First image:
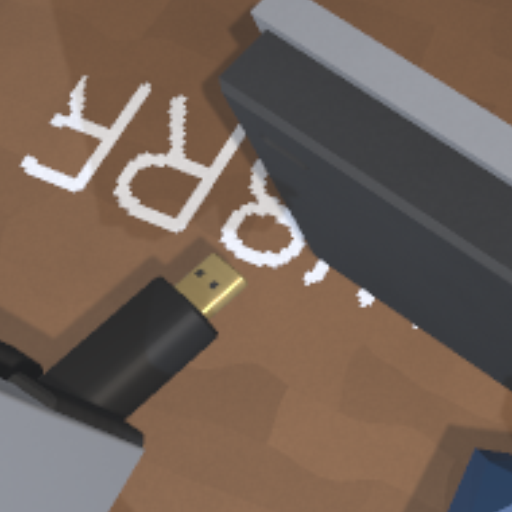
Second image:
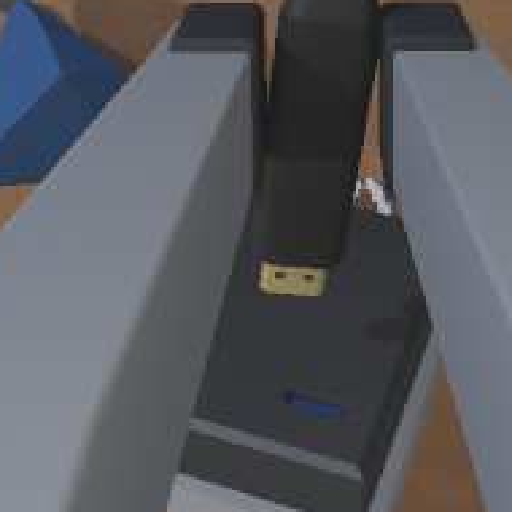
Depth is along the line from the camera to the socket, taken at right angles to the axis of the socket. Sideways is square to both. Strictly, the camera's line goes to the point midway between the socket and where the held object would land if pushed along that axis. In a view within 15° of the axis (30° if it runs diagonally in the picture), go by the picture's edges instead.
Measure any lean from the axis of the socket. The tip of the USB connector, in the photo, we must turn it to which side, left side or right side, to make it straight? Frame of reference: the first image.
left
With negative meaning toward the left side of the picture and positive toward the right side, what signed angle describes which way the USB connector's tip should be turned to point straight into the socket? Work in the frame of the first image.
-6°
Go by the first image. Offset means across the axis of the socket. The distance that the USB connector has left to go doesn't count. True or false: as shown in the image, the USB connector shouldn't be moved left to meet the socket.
False
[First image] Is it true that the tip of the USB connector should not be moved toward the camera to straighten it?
Yes
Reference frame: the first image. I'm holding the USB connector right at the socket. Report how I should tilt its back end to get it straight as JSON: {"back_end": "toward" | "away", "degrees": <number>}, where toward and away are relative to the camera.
{"back_end": "toward", "degrees": 4}
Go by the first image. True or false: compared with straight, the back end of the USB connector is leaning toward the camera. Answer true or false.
false
